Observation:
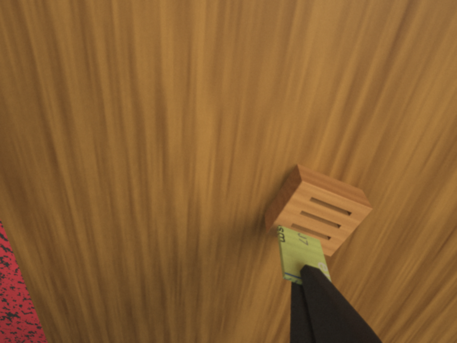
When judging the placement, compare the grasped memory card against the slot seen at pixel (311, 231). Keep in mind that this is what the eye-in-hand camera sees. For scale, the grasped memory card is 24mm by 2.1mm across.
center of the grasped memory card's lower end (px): (298, 233)
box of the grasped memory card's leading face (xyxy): [276, 224, 319, 242]
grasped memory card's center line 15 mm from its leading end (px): (302, 255)
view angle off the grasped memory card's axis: 44°
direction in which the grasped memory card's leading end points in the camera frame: [0.05, -0.52, 0.85]
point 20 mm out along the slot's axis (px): (318, 259)
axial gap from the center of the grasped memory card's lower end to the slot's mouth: 9.7 mm
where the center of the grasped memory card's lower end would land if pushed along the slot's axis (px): (295, 221)
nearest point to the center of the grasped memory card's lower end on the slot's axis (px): (314, 244)

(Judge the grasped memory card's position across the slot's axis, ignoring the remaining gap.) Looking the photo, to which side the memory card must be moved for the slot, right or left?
Right

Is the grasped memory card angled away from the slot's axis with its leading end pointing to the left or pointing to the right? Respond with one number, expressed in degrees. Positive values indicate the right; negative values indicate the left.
0

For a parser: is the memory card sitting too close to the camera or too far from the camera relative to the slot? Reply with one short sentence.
It is too close to the camera.
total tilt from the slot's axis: 1°
